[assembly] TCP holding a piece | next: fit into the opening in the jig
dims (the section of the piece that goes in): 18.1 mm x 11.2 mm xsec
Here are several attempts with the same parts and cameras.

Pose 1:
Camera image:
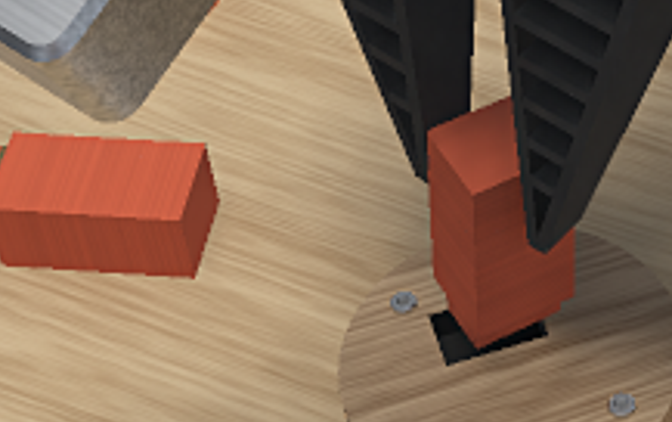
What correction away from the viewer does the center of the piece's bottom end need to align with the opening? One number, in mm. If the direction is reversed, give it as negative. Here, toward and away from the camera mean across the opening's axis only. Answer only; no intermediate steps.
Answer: -2
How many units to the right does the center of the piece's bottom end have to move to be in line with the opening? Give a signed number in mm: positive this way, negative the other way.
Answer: -3
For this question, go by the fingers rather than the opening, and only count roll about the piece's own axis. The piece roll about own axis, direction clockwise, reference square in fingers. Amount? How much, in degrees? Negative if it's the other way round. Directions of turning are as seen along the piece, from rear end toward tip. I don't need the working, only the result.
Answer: 21.8
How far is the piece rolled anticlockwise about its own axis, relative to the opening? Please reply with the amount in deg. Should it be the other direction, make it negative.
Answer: 12.9

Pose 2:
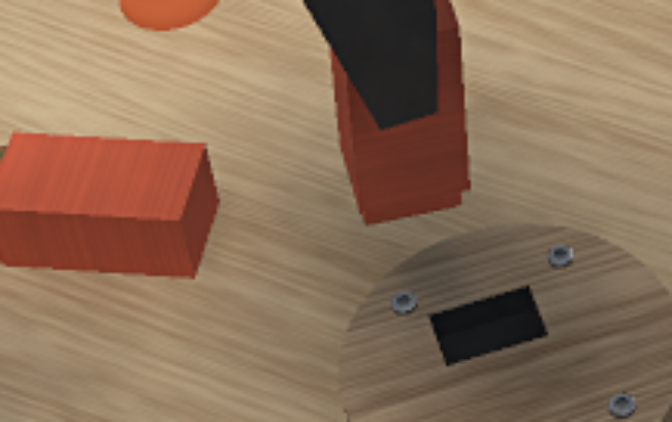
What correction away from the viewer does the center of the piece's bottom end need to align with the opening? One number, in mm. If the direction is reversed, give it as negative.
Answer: -9
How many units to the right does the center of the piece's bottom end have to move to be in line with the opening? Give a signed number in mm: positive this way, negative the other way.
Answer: 10
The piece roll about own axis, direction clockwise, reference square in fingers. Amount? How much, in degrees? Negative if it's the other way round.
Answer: 0.7
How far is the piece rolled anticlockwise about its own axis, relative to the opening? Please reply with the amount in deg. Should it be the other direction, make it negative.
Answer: -2.0

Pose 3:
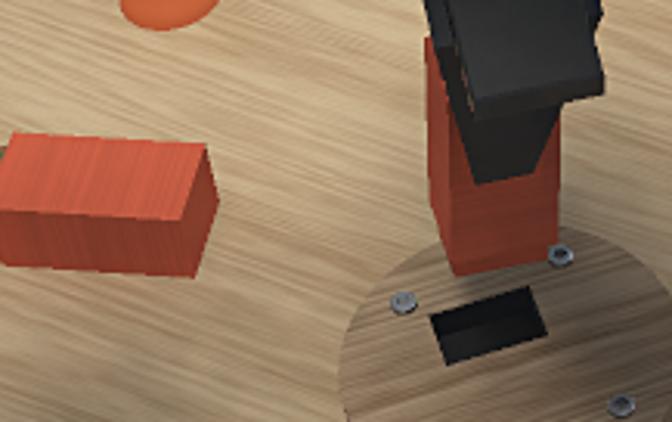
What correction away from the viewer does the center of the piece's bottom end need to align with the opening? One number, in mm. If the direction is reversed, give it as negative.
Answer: -7
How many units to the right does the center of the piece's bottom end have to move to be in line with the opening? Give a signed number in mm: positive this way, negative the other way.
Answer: -3
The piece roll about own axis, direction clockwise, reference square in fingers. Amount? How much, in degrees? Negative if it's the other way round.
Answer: -2.2
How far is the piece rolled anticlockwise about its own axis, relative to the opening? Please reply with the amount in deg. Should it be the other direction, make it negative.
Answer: -1.3

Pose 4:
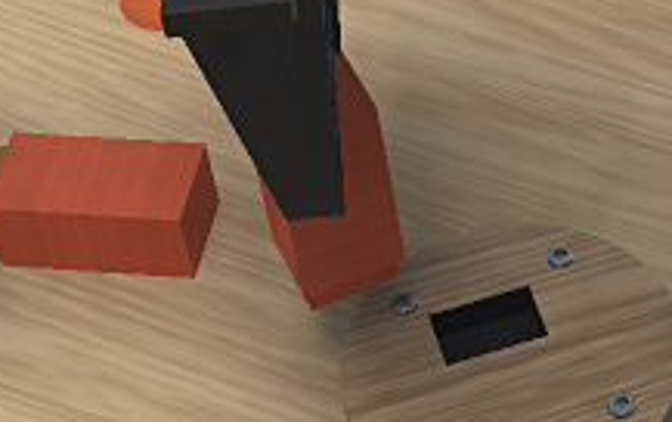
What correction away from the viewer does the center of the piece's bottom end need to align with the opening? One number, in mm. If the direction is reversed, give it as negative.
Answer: -16
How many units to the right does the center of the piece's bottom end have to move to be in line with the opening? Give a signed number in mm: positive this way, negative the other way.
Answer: 25
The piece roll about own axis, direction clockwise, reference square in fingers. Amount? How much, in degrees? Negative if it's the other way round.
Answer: -21.9
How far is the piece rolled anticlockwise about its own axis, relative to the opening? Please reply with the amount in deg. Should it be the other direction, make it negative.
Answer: 7.9
